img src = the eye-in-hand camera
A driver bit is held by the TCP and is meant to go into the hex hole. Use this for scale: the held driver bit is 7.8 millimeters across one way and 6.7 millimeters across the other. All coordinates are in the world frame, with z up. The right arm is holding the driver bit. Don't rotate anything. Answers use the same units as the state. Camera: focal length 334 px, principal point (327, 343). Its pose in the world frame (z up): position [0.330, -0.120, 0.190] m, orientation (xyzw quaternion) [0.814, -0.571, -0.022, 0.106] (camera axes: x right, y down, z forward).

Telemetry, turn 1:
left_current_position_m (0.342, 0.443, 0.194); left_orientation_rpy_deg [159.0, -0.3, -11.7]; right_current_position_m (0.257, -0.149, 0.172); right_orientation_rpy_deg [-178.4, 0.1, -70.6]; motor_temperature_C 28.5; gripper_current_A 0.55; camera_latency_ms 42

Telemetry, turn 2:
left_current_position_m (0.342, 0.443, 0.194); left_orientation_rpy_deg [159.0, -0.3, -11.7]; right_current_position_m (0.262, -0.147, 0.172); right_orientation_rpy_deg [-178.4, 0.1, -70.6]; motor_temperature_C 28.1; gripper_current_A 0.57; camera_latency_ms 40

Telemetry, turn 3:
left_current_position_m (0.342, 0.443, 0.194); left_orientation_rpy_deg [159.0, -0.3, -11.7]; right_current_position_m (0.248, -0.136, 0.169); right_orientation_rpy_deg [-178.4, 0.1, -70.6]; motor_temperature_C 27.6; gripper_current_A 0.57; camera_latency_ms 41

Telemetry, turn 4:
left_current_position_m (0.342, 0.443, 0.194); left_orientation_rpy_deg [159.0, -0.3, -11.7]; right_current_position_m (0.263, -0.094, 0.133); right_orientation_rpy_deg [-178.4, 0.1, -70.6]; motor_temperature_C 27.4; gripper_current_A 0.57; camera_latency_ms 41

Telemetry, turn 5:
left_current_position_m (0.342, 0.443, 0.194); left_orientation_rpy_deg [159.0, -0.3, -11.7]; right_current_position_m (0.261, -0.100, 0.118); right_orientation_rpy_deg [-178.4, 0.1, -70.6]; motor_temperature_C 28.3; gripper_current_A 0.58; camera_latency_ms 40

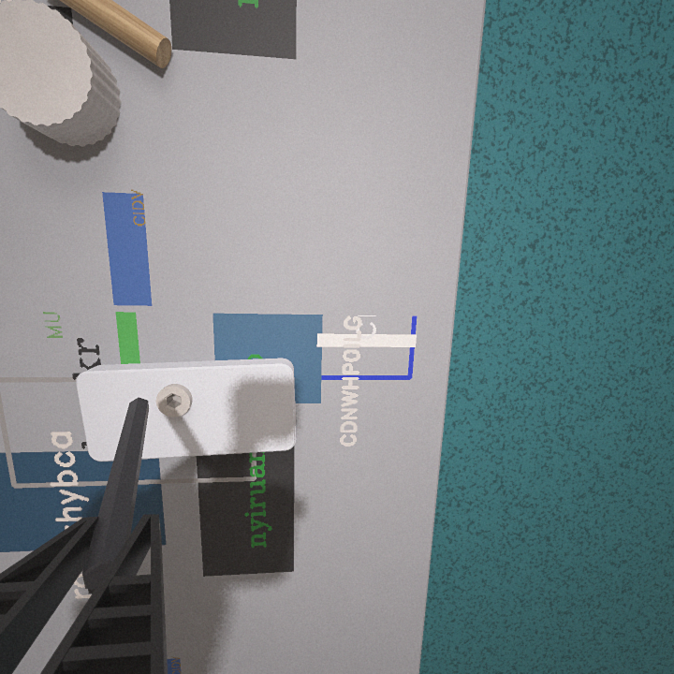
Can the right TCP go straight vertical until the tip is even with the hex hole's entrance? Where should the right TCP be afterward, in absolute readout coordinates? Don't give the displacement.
(0.261, -0.100, 0.083)

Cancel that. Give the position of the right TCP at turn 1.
(0.257, -0.149, 0.172)
